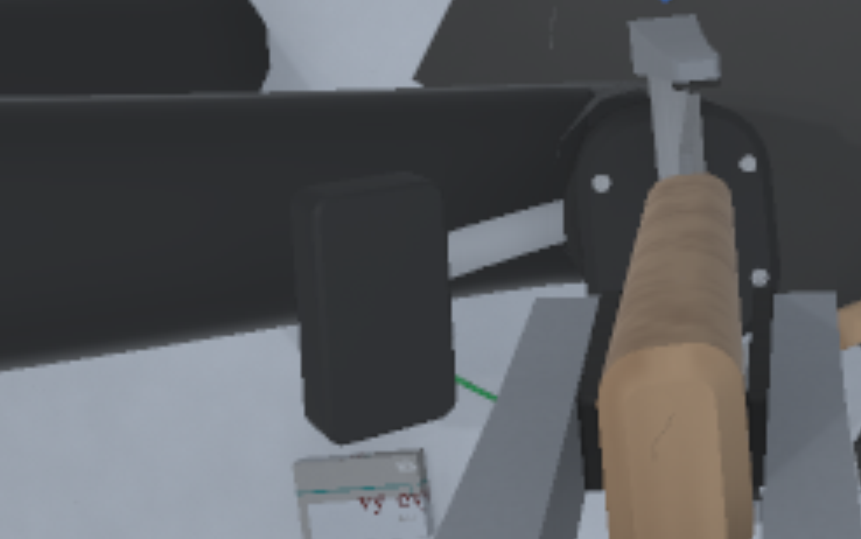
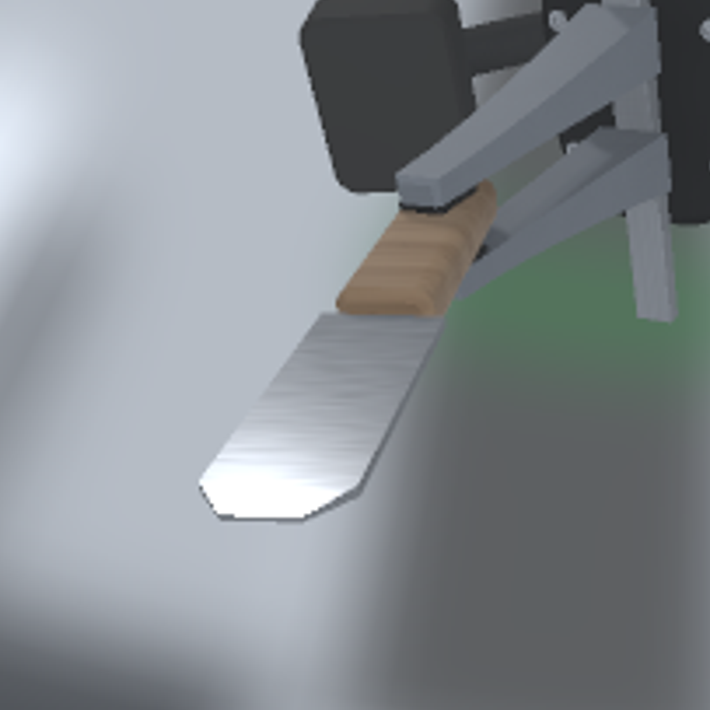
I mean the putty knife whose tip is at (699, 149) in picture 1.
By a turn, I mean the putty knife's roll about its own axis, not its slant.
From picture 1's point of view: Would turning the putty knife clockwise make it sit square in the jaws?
Yes
